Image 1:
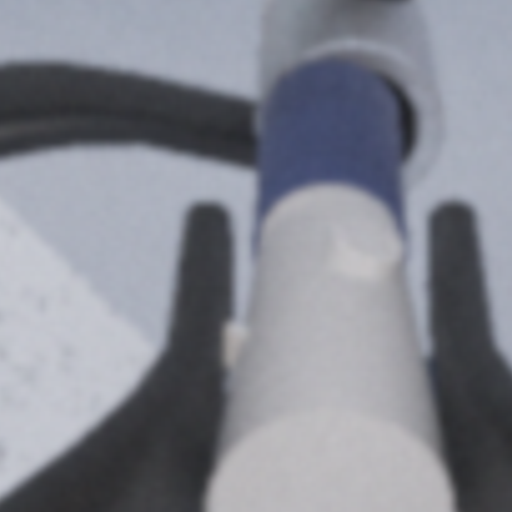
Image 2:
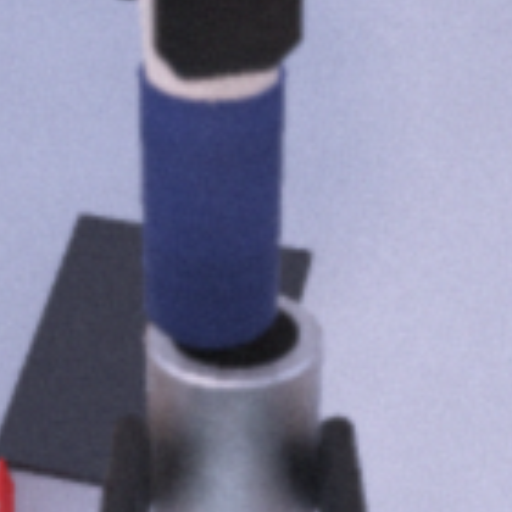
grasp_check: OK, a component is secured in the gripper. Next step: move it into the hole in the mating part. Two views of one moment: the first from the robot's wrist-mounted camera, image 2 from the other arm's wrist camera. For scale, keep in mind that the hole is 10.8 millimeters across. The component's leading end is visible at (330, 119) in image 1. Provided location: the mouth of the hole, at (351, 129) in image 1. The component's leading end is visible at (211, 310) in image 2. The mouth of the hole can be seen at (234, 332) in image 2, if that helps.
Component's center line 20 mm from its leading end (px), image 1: (330, 244)
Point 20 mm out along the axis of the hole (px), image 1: (360, 251)
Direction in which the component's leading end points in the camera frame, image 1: [-0.01, -0.40, 0.92]
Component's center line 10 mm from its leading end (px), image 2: (211, 200)
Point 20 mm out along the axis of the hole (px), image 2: (235, 108)
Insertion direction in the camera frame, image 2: [-0.03, 0.84, 0.55]
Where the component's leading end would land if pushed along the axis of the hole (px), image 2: (211, 349)
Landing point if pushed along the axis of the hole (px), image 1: (329, 99)

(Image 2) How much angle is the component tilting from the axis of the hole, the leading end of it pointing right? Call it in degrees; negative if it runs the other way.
-0.4

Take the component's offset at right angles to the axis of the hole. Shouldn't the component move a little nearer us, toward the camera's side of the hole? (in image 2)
No

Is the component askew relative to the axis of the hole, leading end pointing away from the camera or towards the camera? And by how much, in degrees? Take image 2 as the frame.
1.2° away

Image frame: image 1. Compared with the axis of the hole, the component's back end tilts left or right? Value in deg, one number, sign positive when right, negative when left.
-1.3

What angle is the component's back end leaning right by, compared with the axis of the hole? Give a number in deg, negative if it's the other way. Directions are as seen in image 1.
-1.3
